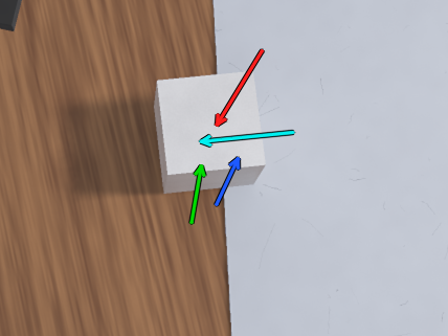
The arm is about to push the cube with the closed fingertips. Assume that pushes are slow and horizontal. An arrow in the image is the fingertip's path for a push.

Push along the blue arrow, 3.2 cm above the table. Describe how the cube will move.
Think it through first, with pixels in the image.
The push goes from [216, 204] to [237, 158].
In the image, it goes mostly up.
The center of mass is at [207, 134].
The push's line passes right of the center of mass.
Pushing up, right of the center of mass, turns it counterclockwise.
Answer: It slides, and turns counterclockwise by about 10° (seen from above).
